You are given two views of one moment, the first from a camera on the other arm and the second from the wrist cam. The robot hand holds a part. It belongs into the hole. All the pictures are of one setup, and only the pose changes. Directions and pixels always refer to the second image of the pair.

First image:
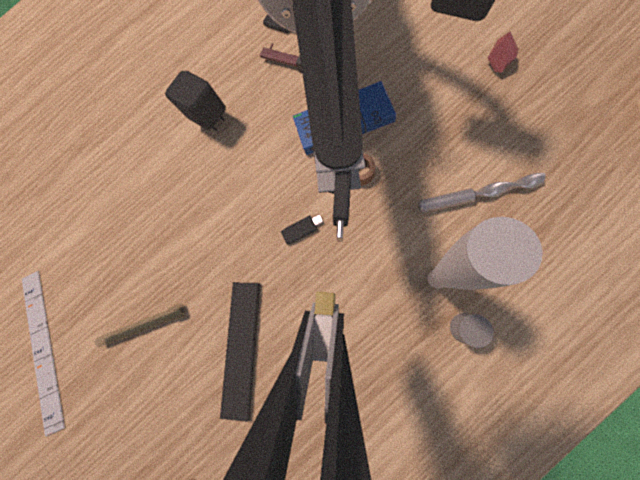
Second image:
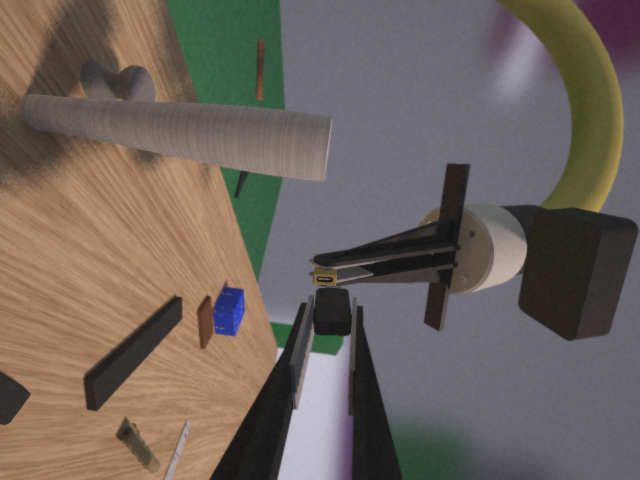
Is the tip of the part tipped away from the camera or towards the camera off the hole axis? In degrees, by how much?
0 degrees
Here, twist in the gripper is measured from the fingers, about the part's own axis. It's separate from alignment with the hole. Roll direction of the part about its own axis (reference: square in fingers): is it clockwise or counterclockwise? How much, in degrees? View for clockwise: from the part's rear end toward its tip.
0 degrees
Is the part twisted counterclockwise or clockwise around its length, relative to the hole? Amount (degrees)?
Counterclockwise, 2 degrees
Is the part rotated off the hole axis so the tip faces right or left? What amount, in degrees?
0 degrees
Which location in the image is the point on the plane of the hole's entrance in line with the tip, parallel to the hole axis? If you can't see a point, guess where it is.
(332, 273)
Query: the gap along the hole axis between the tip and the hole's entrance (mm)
20.0 mm

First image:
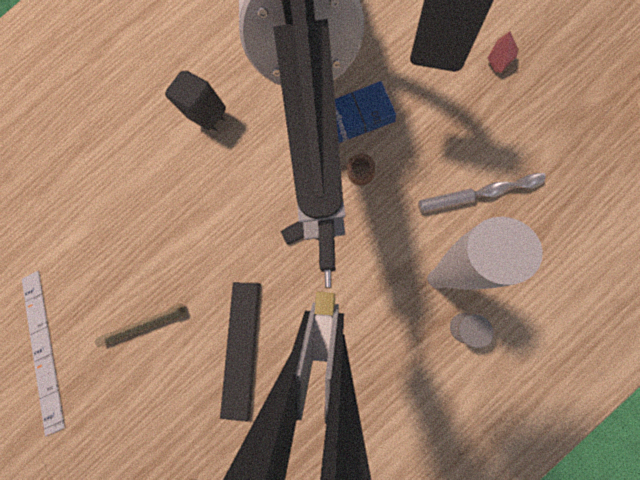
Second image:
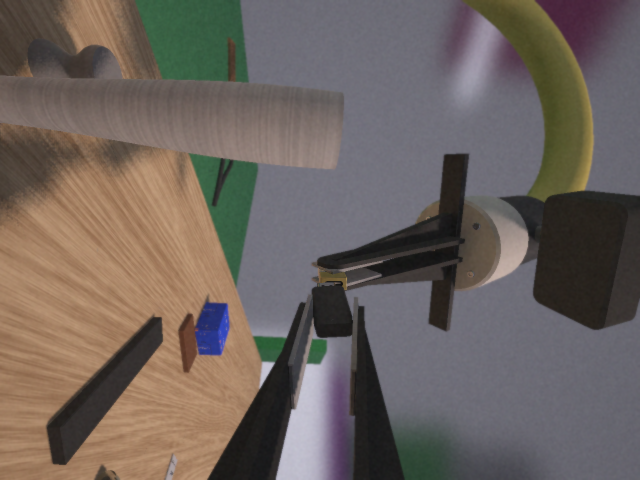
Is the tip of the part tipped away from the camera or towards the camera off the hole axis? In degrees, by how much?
Towards, 5 degrees
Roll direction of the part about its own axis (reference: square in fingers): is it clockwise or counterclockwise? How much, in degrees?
Counterclockwise, 1 degree
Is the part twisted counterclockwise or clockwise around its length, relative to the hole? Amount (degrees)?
Counterclockwise, 2 degrees
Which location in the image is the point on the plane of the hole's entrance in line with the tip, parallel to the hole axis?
(326, 283)
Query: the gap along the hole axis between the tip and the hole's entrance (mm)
2.0 mm

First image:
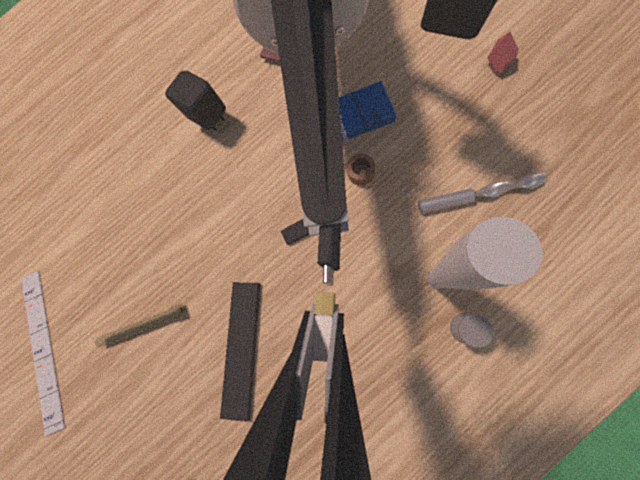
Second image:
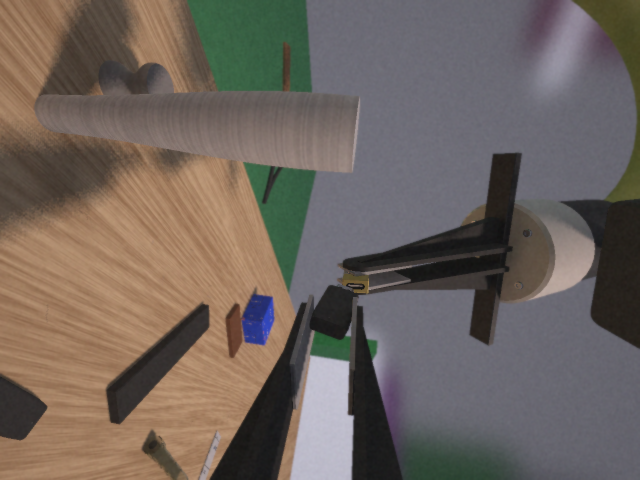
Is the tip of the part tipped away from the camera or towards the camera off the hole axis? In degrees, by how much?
Towards, 2 degrees
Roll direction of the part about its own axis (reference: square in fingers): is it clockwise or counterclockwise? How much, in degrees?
Clockwise, 14 degrees
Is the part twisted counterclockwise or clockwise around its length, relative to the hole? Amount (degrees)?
Clockwise, 14 degrees
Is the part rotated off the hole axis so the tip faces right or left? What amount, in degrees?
Right, 7 degrees
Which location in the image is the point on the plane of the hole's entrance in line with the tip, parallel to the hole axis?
(345, 285)
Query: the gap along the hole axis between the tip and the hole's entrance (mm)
3.4 mm
